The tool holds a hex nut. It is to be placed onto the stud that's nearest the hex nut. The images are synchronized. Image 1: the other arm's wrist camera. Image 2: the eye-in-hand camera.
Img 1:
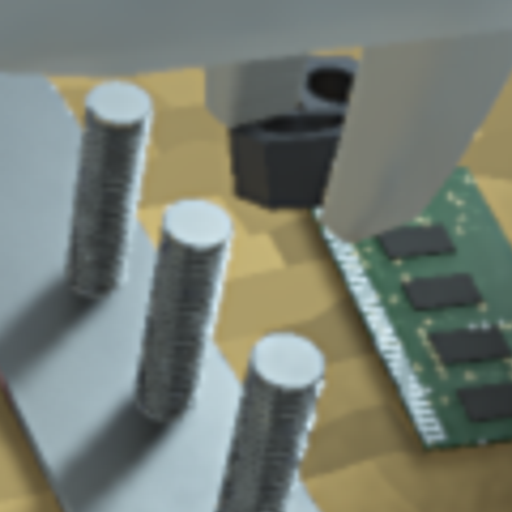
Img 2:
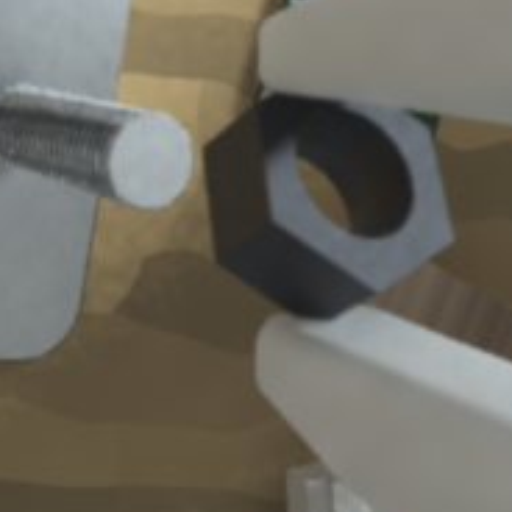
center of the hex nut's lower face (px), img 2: [294, 215]
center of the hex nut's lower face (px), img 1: [312, 192]

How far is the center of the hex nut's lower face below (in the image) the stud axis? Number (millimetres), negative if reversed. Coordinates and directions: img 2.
1.2

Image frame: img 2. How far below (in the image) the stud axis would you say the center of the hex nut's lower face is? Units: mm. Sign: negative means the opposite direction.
1.2
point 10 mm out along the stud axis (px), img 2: [190, 173]
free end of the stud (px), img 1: [287, 360]
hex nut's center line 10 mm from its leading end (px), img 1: [305, 124]
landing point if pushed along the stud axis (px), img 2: [125, 165]
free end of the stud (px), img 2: [151, 162]

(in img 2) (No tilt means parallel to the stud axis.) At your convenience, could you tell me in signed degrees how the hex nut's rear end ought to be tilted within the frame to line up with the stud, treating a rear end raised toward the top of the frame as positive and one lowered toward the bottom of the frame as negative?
-31°
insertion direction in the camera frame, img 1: [-0.01, 0.73, 0.68]
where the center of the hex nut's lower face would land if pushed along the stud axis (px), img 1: [270, 368]

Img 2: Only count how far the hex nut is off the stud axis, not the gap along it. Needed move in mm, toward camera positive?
-3.2 mm

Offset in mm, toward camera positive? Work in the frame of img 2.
3.2 mm
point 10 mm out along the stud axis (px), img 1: [298, 316]
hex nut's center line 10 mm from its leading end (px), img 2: [354, 172]

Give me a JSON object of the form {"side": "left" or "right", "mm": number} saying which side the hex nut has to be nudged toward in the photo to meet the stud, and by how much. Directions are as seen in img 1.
{"side": "right", "mm": 2.2}

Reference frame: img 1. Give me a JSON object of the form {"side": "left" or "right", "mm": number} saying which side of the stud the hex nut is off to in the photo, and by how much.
{"side": "left", "mm": 2.2}

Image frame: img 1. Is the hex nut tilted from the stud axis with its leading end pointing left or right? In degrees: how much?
right, 18°
